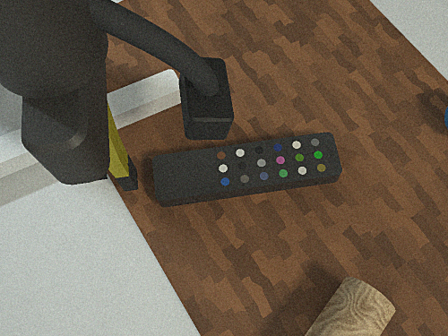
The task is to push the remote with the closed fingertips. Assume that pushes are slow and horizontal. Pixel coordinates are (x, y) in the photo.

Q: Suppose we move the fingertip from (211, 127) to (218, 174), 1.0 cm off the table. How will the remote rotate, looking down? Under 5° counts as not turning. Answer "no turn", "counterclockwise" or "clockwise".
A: counterclockwise
